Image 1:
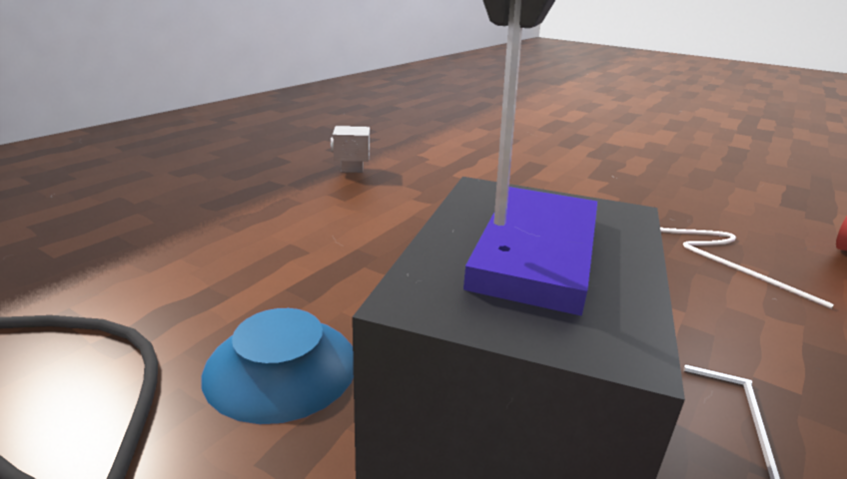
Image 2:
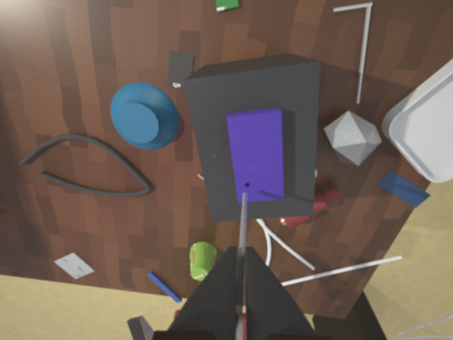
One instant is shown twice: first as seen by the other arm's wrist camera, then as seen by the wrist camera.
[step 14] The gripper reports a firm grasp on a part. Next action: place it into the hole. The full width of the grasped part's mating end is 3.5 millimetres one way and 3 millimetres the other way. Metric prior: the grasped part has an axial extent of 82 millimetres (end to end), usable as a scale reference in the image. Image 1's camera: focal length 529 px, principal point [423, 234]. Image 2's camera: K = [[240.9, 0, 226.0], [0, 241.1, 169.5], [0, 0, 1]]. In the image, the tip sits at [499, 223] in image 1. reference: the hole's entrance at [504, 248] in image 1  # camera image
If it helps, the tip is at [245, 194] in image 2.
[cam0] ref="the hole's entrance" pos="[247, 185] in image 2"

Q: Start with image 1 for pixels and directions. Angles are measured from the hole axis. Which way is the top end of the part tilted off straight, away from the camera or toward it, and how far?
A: Away from the camera, 1.8 degrees

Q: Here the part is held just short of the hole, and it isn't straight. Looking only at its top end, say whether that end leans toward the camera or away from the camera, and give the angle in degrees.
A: Away from the camera, 1.8°

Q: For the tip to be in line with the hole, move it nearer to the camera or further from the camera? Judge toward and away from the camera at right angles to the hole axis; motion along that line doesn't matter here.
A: Further

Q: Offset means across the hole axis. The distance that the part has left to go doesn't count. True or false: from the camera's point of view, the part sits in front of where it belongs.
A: True

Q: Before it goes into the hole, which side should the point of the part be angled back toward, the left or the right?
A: It should be angled back toward the left.

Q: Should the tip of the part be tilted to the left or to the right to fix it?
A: The tip should be tilted to the left.

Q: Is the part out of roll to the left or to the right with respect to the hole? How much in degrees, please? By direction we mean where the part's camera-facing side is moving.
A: Can't tell exactly from this view: somewhere between 38.0 degrees left and 0.0 degrees. I'd look again from closer, or from another side.
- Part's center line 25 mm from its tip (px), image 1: [506, 137]
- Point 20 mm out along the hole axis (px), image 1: [512, 185]
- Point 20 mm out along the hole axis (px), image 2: [248, 202]
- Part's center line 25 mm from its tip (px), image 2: [243, 218]
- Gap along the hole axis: 8.6 mm
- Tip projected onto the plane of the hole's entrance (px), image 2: [244, 187]
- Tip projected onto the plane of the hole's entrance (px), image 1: [496, 250]
